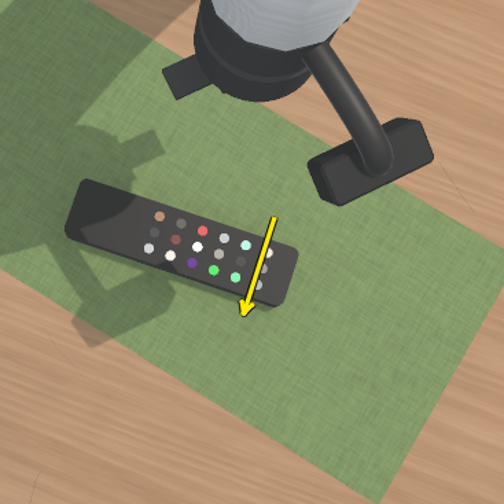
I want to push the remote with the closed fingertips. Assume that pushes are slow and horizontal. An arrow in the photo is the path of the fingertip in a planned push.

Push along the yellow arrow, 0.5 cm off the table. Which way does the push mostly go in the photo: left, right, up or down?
down

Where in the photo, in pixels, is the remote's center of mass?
[180, 243]

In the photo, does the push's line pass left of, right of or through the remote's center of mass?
Right of it

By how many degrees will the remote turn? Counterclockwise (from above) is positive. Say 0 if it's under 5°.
-37
